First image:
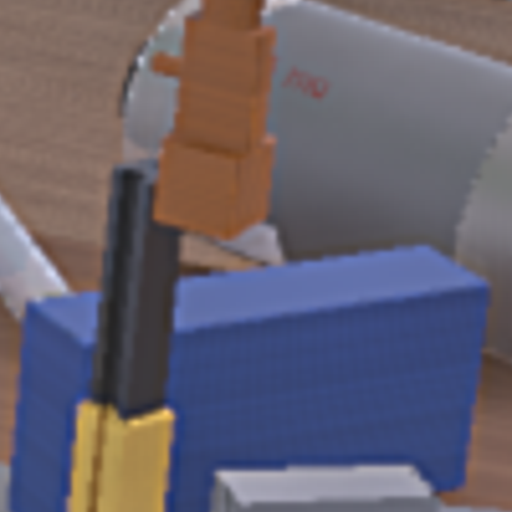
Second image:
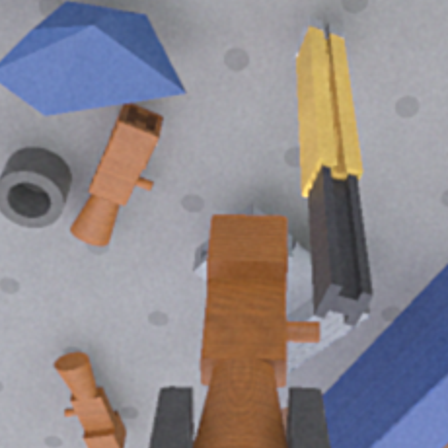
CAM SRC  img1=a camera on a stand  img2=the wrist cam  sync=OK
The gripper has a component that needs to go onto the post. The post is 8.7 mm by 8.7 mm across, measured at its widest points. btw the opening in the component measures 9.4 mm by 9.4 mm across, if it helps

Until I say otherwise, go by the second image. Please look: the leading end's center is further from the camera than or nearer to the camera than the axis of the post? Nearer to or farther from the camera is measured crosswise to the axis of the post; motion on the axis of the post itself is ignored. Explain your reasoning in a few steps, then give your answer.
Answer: The second image: leading end at (248, 244), post at (343, 305)
The first image: leading end at (210, 219), post at (150, 170)
Let g be the gap along the axis, d the offset away from the second image's camera, and s the offset to the right in the second image
s ≈ -17.2 mm
In the second image it looks -12.5 mm out along the axis: 0.67 g + 0.74 d + 0.06 s = -12.5
In the first image it looks -6.5 mm out along the axis: 0.94 g + 0.32 d + 0.13 s = -6.5
Solving: g = 1.1 mm, d = -16.5 mm
Answer: Nearer
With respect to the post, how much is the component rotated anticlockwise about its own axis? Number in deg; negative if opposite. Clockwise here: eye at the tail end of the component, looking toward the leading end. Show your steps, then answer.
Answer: Across its leading end, its midline runs from (211, 243) to (285, 245)
Matched to the post, that would run from (213, 233) to (283, 254)
So it's rolled about 18° anticlockwise
Answer: 18
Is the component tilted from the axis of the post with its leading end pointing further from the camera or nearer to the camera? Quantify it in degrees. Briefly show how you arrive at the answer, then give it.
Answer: Leading end at (248, 244)
30 mm back along its center line: (243, 363)
If it were straight, that would be at (244, 364)
The difference has a component of 0.6 px nearer to the camera
At about 4.62 px/mm, that's 0.6 / 4.62 = 0.1 mm
Its tail end leans asin(0.1 / 30) = 0° that way
Answer: 0 degrees
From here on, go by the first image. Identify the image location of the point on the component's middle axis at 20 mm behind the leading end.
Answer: (223, 96)
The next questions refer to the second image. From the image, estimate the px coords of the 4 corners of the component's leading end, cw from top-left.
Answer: (210, 212), (287, 214), (284, 273), (211, 271)
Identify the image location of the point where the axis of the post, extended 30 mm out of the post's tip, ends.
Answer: (354, 427)
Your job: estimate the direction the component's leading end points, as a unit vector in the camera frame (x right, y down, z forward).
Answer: [0.00, -0.62, 0.79]
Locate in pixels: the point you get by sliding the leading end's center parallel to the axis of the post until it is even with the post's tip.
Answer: (248, 240)
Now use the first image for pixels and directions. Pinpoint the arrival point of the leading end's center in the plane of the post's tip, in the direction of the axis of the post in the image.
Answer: (209, 226)
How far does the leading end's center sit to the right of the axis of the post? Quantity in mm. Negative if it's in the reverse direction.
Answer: 10.0
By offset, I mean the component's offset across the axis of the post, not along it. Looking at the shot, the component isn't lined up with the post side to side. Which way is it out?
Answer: Right
